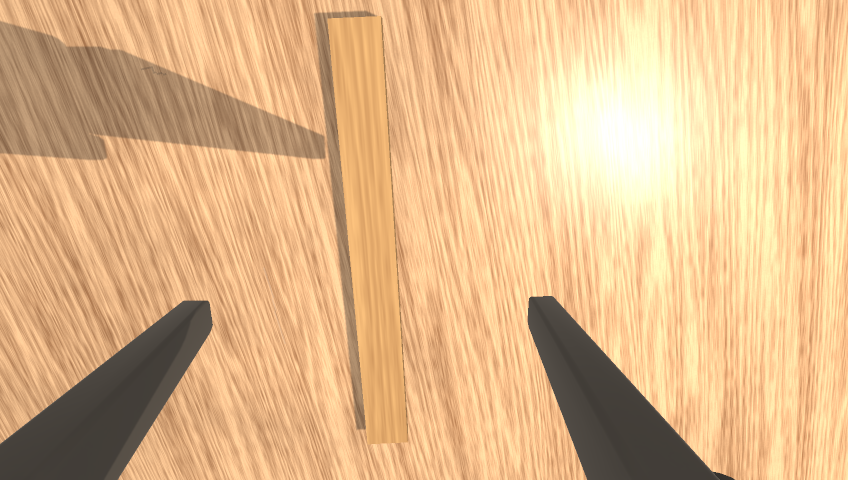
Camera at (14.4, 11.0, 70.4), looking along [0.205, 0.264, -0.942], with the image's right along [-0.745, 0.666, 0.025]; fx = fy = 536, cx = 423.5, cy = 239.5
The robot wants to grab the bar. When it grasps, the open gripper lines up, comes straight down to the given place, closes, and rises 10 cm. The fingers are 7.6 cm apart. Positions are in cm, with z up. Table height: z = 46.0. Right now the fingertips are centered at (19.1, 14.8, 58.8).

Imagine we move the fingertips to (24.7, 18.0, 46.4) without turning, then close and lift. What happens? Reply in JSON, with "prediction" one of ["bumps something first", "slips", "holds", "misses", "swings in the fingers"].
{"prediction": "holds"}

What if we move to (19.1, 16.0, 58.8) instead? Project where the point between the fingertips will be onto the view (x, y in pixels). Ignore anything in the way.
(404, 343)

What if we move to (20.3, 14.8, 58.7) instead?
(334, 340)

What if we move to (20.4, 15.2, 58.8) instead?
(347, 354)

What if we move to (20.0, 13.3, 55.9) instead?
(320, 250)

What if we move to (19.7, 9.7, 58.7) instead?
(192, 173)

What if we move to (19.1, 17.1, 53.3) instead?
(429, 283)

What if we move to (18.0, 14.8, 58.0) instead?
(405, 270)
